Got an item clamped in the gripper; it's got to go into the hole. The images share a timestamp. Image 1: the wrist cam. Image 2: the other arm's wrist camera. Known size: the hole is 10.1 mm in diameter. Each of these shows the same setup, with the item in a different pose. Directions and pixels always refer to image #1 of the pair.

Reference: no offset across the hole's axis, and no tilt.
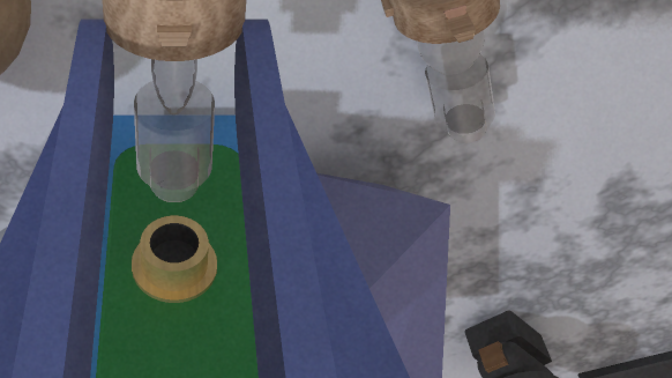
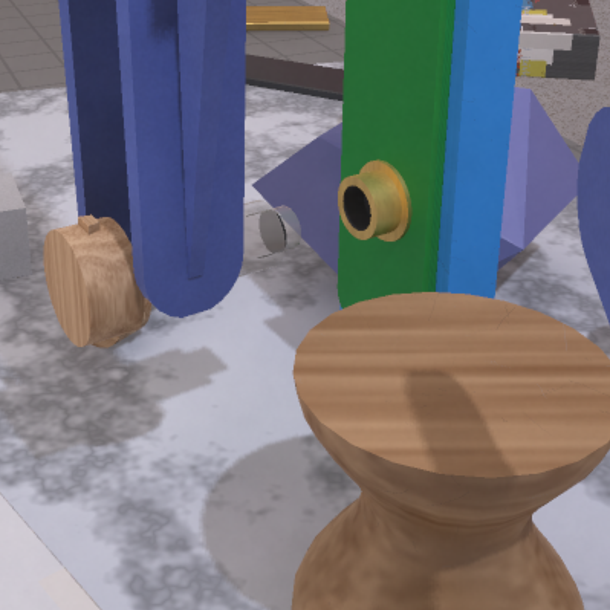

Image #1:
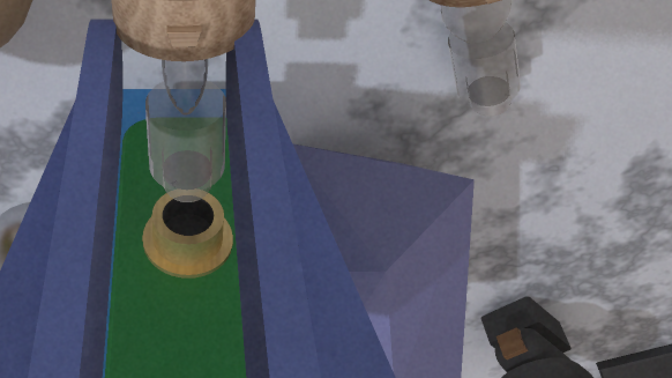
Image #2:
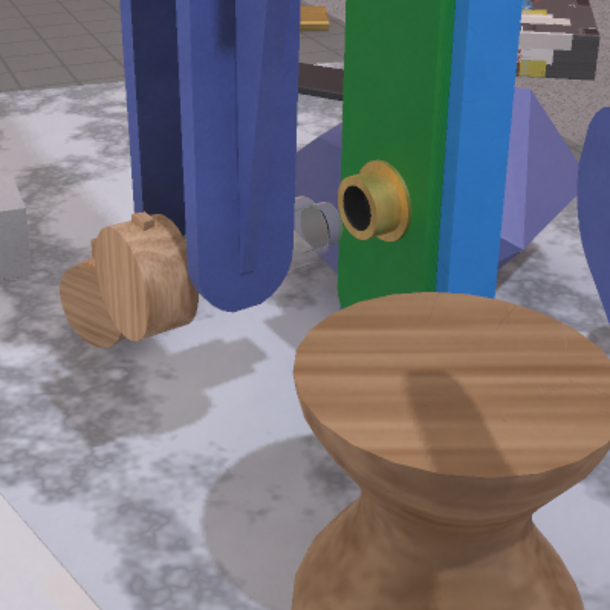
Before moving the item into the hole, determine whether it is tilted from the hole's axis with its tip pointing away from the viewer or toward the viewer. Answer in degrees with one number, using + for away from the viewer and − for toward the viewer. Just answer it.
0
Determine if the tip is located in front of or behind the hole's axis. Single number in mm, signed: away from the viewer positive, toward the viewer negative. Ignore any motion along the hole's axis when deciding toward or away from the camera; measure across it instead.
1.5
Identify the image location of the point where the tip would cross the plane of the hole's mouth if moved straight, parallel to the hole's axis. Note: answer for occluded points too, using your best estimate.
(187, 209)

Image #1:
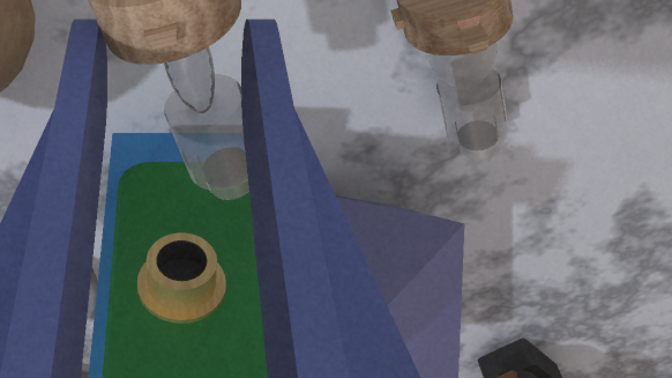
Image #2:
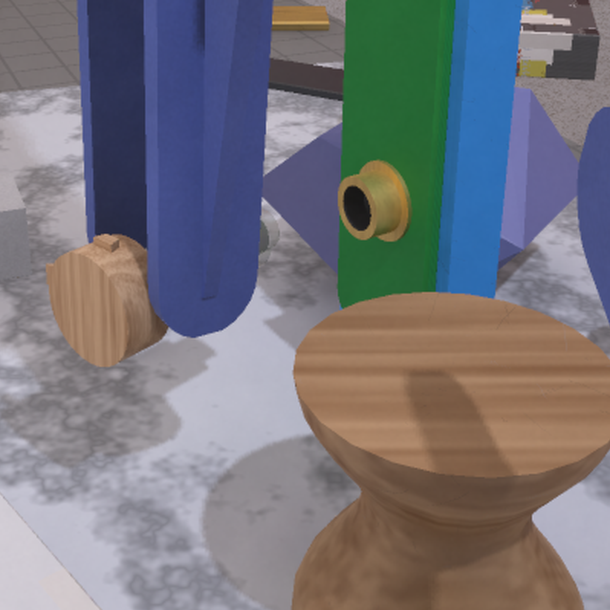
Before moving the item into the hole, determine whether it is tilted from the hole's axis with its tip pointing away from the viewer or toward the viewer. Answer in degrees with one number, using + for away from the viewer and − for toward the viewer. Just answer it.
3
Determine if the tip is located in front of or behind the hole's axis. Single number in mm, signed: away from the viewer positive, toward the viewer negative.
4.7
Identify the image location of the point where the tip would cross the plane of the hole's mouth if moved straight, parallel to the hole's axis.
(228, 243)

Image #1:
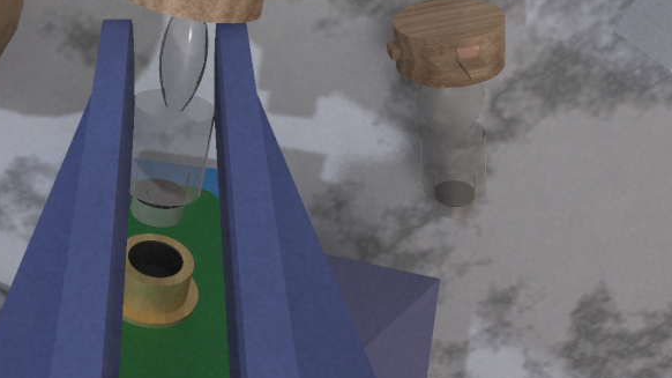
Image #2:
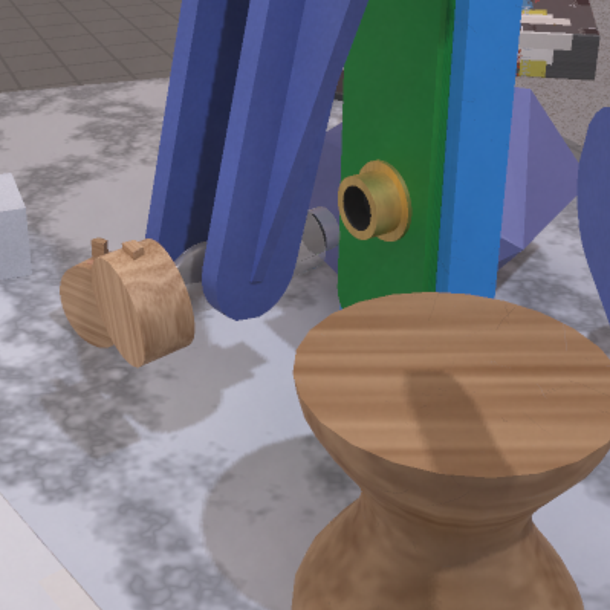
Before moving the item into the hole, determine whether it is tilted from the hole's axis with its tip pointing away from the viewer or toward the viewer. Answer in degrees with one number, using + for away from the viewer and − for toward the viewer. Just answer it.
-6
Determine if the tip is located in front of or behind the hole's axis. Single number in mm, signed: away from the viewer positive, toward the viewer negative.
1.5
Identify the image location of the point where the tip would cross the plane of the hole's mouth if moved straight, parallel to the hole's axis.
(148, 251)
